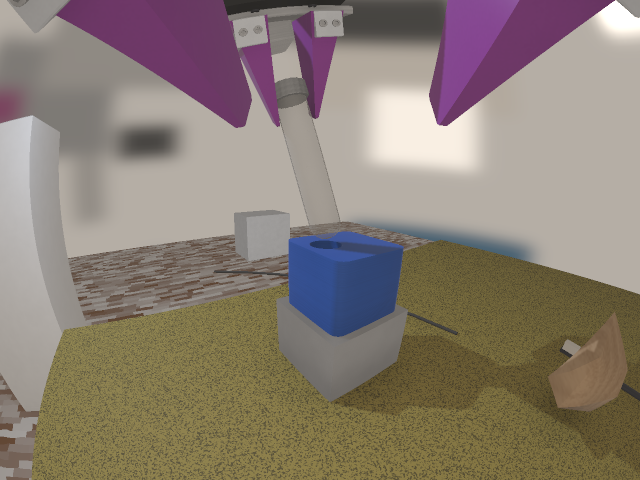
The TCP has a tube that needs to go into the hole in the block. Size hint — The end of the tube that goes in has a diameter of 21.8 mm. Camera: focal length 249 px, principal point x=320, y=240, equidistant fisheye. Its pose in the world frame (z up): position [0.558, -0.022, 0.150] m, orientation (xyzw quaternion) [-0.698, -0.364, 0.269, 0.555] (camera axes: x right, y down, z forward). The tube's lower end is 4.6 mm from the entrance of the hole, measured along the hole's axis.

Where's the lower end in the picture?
x=328, y=237
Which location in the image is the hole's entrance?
x=325, y=244
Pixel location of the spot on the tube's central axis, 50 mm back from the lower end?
x=309, y=167
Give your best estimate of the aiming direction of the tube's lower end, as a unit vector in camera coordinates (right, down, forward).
[0.26, 0.94, 0.21]
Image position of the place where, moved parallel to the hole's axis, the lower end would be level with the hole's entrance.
x=328, y=244
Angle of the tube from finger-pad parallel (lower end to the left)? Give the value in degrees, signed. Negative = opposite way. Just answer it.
0
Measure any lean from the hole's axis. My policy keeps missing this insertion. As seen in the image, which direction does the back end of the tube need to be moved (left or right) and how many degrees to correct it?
Right, 17 degrees
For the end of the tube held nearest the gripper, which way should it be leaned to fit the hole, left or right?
right
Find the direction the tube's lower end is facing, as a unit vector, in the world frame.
[0.19, 0.22, -0.96]
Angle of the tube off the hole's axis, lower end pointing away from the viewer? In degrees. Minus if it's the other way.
0
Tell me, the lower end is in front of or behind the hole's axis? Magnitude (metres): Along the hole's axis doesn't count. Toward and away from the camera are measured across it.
Can't tell exactly from this view: somewhere between 0.003 m in front and 0.009 m behind. A closer look or another angle would help.
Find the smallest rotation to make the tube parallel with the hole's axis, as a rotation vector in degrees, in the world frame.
[-13, 11, 0]
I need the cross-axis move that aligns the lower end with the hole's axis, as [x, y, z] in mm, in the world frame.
[-0.4, -2.0, 0.0]
